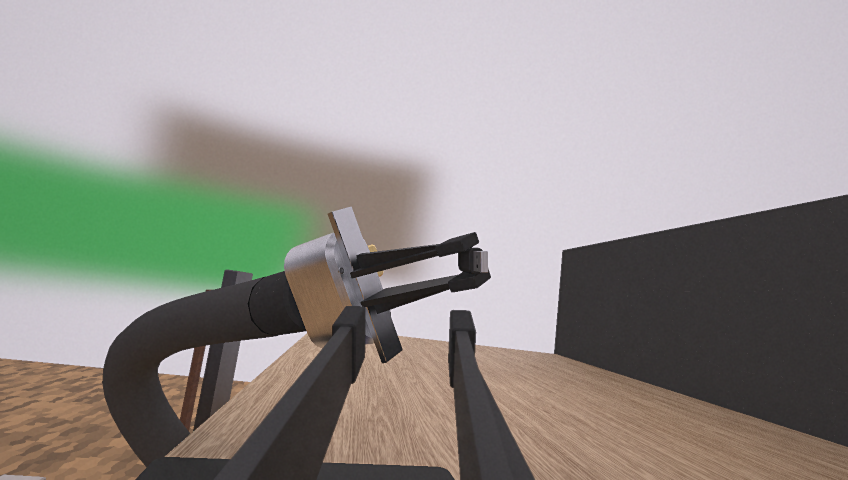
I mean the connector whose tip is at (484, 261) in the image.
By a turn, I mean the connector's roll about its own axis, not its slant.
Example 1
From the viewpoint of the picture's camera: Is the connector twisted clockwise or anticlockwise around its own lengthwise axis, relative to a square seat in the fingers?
clockwise
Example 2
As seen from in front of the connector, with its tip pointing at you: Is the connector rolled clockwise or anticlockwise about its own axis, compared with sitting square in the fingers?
clockwise
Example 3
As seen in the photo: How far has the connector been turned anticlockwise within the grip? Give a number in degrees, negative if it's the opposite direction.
-19
